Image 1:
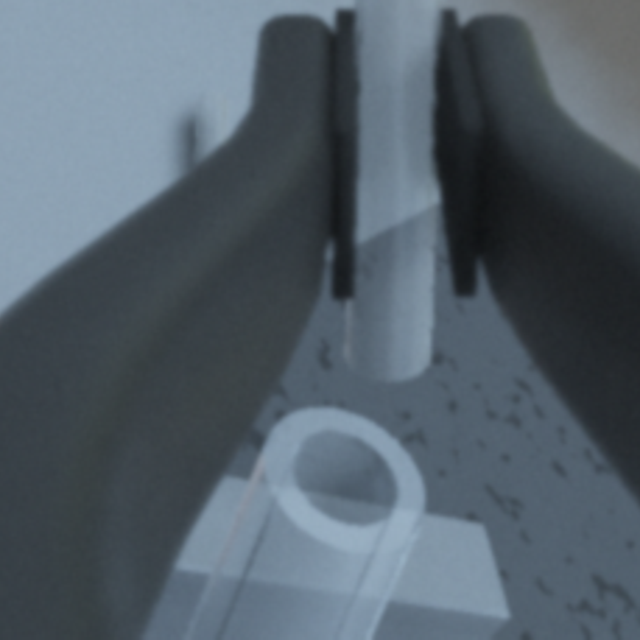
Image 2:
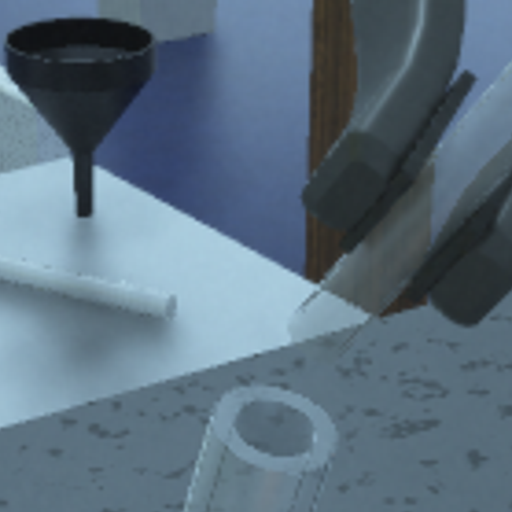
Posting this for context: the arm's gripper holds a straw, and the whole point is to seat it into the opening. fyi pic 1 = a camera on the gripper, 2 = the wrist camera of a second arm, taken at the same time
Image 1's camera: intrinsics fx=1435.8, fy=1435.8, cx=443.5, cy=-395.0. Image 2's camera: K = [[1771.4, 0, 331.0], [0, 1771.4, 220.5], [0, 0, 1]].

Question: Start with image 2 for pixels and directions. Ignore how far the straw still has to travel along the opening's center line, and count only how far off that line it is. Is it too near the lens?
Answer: No
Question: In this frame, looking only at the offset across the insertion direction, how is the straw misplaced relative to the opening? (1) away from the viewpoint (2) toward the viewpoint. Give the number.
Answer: 1
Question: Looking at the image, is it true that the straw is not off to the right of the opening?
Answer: No
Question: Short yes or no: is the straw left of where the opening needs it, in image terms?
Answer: No
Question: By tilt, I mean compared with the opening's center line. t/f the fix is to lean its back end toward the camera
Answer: false
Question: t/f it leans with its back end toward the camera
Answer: true
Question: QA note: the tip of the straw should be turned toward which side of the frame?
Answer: Right
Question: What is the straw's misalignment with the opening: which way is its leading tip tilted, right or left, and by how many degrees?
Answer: Left, 17 degrees
